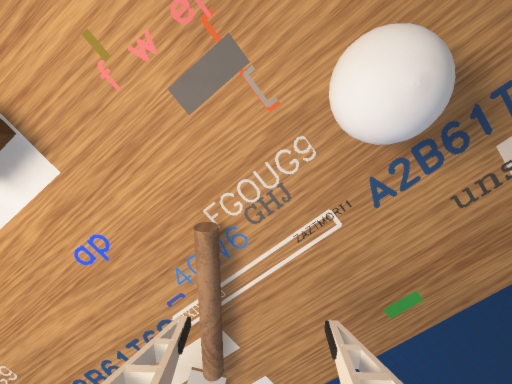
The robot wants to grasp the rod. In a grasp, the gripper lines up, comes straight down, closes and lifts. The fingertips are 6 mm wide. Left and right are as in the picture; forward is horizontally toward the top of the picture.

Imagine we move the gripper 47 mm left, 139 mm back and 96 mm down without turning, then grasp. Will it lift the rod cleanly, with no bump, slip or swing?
Yes
